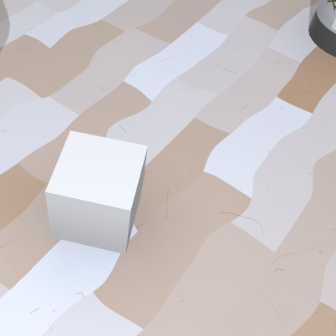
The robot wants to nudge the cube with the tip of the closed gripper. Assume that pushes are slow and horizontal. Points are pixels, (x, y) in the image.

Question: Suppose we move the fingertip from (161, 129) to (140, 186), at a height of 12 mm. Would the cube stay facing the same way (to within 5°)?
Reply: No.
